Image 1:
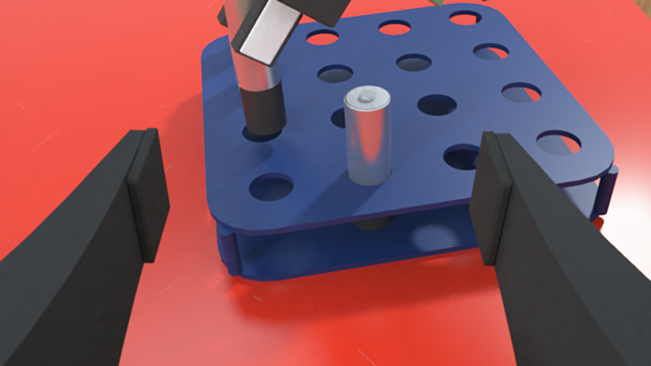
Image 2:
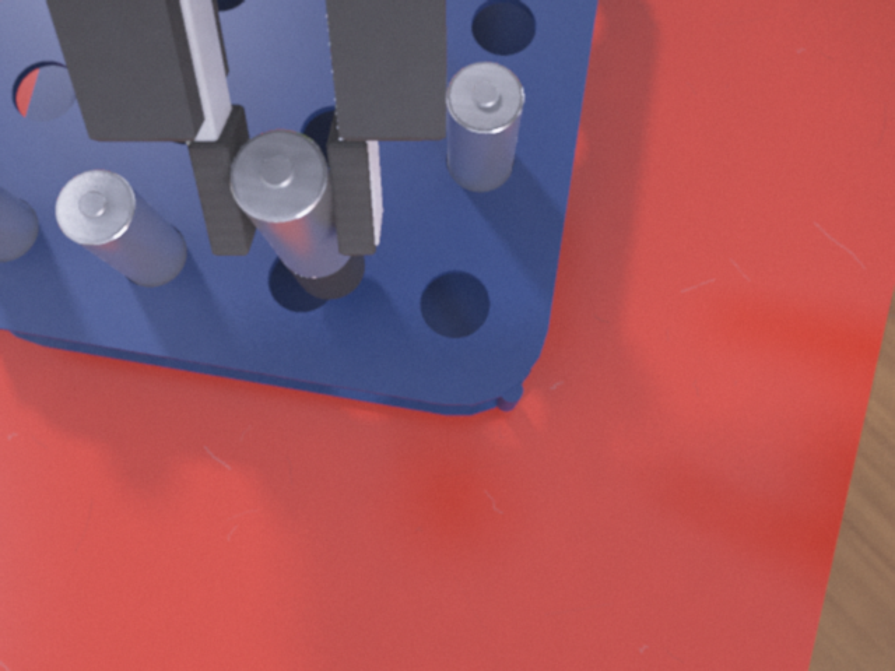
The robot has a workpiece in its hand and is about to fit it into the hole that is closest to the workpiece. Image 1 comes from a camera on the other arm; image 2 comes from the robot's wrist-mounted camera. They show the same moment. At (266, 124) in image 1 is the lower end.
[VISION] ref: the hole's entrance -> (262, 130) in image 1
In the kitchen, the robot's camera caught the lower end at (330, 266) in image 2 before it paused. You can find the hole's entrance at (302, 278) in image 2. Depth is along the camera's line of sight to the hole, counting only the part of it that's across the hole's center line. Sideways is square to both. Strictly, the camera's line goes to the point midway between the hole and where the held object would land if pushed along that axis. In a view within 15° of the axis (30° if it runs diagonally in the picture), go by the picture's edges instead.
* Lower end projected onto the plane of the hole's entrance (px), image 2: (335, 275)
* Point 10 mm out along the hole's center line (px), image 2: (293, 265)
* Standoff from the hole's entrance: 7.1 mm
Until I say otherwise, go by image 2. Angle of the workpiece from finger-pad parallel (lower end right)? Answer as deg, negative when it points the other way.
0
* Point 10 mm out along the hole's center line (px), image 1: (258, 107)
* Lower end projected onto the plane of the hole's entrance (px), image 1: (269, 140)
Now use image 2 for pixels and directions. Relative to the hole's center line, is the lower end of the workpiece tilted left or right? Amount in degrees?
1 degree right
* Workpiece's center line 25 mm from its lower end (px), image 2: (308, 227)
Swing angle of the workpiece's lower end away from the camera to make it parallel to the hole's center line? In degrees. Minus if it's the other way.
0
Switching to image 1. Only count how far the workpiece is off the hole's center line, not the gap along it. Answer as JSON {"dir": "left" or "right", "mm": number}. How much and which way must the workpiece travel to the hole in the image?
{"dir": "left", "mm": 2.0}
